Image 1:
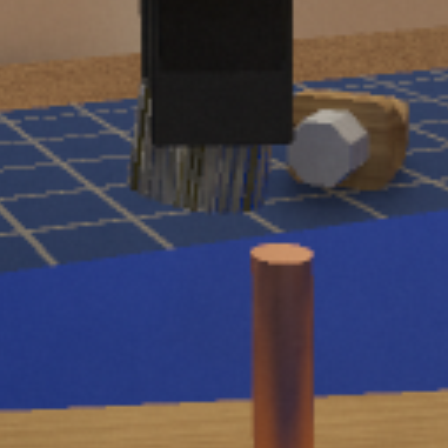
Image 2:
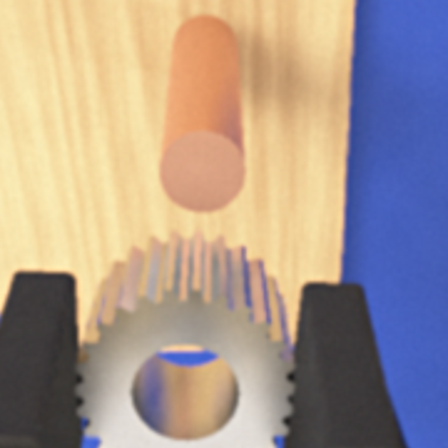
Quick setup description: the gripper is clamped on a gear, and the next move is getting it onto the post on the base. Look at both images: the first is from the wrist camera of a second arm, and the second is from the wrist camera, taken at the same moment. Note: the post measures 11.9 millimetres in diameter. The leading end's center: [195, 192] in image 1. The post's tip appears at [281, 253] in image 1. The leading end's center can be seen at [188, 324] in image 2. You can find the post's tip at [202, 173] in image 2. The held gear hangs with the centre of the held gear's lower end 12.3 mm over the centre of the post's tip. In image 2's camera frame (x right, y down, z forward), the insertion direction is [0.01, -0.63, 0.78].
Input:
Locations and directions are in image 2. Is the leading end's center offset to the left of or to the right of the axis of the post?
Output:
left

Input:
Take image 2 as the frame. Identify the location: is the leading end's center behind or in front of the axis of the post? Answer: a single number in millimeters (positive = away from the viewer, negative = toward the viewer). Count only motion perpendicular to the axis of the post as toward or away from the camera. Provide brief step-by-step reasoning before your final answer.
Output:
Image 2: leading end at [188, 324], post at [202, 173]
Image 1: leading end at [195, 192], post at [281, 253]
Let g be the gap along the axis, d the offset away from image 2's camera, and s the offset to the right in image 2
s ≈ -1.3 mm
In image 2 it looks 20.1 mm out along the axis: 0.41 g + 0.91 d + 0.01 s = 20.1
In image 1 it looks 11.1 mm out along the axis: 0.95 g - 0.05 d - 0.32 s = 11.1
Solving: g = 12.1 mm, d = 16.6 mm
So: 16.6

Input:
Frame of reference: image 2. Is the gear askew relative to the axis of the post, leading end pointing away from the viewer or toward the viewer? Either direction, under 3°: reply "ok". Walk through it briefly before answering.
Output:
If it were straight, the gear would be seen about 33° from end-on
It's seen about 24° from end-on
Its back end leans 33 - 24 = 9° toward the viewer, so its leading end points away from the viewer
So: away
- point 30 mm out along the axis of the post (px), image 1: [280, 102]
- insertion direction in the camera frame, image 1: [0.03, 0.99, 0.13]
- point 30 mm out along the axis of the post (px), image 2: [200, 287]
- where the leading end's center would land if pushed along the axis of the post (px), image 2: [190, 278]
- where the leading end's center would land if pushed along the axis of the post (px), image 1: [196, 252]

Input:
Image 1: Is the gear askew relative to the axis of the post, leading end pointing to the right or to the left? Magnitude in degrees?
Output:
8° left

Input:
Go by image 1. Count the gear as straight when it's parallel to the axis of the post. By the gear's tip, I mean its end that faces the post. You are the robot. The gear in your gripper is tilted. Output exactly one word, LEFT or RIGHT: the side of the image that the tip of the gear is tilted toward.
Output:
LEFT

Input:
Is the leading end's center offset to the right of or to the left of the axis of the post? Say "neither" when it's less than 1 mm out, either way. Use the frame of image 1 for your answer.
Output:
left

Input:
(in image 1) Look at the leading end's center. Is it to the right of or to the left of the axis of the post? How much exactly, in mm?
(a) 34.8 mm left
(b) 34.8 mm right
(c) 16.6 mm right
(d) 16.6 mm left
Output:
d
